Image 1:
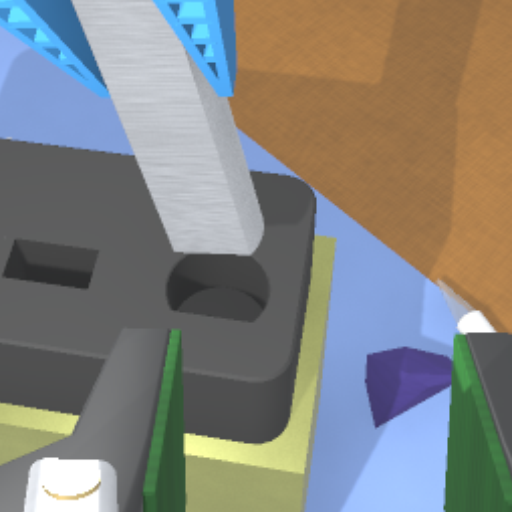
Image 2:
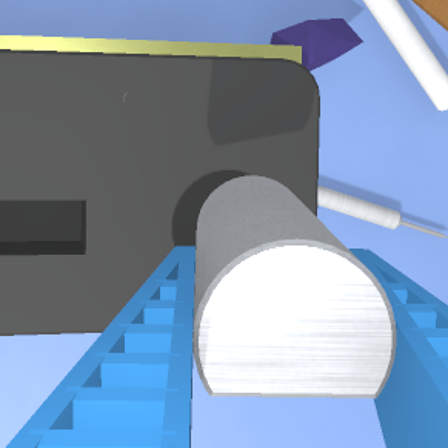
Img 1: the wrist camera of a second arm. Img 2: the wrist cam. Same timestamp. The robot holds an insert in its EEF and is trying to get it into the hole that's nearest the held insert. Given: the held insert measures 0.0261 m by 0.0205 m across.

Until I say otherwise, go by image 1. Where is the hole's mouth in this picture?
(217, 287)
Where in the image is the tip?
(217, 232)
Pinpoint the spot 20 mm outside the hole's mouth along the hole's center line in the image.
(216, 249)
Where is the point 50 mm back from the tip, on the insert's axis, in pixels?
(175, 113)
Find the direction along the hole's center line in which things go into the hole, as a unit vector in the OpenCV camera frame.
[0.04, 0.63, 0.78]
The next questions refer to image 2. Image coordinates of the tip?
(251, 229)
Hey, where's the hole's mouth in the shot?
(229, 226)
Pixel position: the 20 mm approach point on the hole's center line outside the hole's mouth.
(246, 237)
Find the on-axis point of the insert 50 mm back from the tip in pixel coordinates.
(267, 269)
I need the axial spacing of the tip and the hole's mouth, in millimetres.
25 mm
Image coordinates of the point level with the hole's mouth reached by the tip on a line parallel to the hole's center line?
(229, 217)
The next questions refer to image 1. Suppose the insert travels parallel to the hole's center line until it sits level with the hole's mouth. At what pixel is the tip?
(219, 280)
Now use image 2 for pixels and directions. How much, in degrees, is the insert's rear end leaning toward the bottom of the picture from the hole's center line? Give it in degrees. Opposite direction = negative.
0
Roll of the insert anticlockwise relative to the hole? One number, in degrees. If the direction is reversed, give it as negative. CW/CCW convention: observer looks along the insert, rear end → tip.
0
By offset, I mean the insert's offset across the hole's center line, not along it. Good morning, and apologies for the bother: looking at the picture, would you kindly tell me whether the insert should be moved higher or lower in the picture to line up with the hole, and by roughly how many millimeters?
Lower, by 2 mm
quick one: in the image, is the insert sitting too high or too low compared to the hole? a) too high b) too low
a
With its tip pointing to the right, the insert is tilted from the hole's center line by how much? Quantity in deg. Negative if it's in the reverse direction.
10
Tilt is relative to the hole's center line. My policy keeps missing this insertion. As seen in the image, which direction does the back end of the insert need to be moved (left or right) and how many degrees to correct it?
Right, 10 degrees
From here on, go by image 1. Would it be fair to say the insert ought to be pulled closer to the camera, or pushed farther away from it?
pulled
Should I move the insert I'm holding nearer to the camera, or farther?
I should move it nearer.
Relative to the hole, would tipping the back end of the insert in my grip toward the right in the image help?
Yes
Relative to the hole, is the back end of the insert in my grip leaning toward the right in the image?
No
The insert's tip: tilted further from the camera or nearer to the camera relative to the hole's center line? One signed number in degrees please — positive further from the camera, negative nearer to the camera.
-2
